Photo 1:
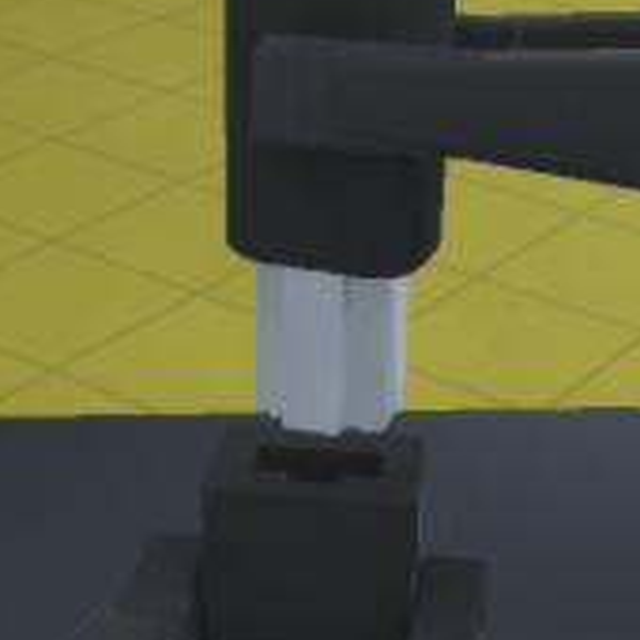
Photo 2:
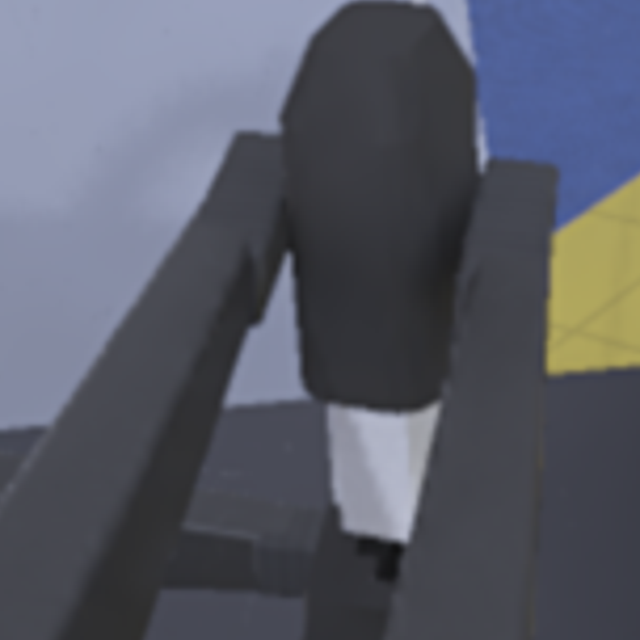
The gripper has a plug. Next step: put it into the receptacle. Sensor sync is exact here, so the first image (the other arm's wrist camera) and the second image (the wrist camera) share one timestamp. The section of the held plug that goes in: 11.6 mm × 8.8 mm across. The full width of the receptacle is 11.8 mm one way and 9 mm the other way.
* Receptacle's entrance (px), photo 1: (318, 461)
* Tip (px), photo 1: (329, 409)
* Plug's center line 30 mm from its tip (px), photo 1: (339, 69)
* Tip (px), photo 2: (401, 499)
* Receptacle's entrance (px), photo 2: (419, 544)
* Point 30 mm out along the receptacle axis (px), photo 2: (440, 267)
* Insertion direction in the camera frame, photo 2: [-0.08, 0.87, 0.49]
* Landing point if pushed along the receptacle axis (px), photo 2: (398, 548)
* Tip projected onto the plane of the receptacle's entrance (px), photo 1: (327, 468)
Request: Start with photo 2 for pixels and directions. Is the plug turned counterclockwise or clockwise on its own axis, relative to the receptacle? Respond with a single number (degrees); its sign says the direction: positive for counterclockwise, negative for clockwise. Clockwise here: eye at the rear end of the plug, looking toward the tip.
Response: -13.0
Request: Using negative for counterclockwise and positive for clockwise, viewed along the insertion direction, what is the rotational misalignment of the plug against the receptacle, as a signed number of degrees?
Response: +13.0°
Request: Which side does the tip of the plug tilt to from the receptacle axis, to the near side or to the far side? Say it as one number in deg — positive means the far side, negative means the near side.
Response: -0.7
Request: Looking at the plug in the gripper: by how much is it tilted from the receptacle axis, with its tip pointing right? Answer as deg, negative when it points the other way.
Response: 5.9
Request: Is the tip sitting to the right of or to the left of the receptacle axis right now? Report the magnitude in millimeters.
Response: Left, 2 mm
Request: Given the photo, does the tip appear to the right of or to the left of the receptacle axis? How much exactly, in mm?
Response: Left, 2 mm
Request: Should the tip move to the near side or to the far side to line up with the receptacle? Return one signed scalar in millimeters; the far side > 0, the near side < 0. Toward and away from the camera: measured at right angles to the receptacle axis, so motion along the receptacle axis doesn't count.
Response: 1
